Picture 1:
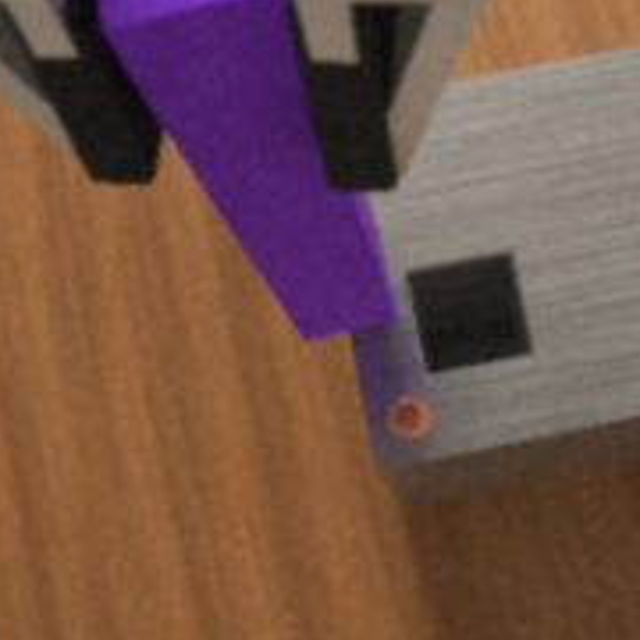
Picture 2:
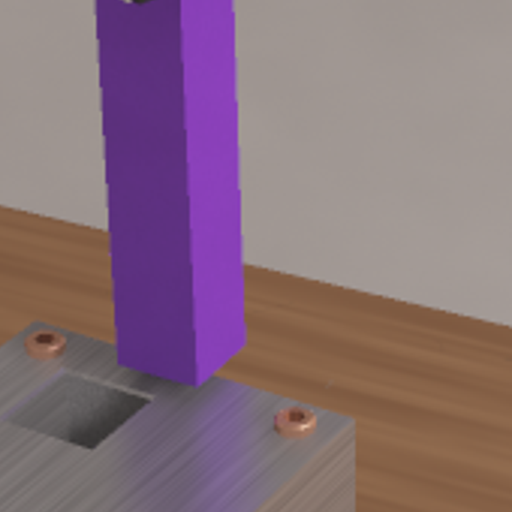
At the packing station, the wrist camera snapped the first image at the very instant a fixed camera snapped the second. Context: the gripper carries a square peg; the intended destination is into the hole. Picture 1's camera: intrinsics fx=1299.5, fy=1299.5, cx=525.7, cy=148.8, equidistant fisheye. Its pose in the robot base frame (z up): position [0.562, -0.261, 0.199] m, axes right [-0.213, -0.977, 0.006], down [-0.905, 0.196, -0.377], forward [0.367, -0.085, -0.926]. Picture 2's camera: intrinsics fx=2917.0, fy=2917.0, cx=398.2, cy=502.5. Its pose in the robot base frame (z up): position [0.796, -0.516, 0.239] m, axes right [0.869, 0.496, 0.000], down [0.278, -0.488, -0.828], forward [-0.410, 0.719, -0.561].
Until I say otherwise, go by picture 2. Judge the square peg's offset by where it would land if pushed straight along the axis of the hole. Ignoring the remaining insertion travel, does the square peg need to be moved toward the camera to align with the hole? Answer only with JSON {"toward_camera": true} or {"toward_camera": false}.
{"toward_camera": true}

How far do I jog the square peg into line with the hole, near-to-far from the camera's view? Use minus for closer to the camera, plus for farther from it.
-8 mm

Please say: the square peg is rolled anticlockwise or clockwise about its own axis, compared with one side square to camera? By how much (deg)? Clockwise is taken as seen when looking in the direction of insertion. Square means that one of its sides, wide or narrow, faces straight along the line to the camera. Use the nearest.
33° clockwise

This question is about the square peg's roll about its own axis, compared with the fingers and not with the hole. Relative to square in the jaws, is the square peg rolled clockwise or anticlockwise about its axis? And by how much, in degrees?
16° anticlockwise
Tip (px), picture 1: (342, 285)
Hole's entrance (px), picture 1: (468, 312)
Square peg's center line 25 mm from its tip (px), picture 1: (311, 221)
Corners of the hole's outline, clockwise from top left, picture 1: (405, 273), (509, 251), (532, 352), (426, 374)
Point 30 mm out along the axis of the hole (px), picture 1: (458, 238)
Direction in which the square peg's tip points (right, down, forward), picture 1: [0.00, 0.37, 0.93]
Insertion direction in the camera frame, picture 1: [-0.01, 0.38, 0.93]
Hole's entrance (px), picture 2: (77, 407)
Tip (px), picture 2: (181, 354)
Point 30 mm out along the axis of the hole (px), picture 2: (62, 198)
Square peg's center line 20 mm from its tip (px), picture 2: (175, 218)
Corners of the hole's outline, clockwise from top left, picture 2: (2, 418), (64, 369), (151, 397), (90, 447)
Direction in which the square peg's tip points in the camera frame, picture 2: [0.00, 0.83, 0.56]
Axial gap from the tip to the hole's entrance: 2 mm
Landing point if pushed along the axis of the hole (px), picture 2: (182, 367)
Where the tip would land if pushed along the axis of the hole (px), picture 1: (344, 289)

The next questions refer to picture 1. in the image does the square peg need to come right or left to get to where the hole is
right

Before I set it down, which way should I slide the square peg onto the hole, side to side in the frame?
Right
